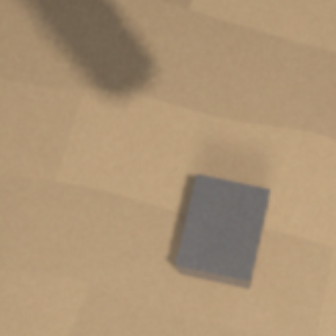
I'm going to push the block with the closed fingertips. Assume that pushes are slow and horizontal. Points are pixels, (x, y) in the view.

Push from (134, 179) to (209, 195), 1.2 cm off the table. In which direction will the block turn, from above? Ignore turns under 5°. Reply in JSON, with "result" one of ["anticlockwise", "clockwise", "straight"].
{"result": "clockwise"}
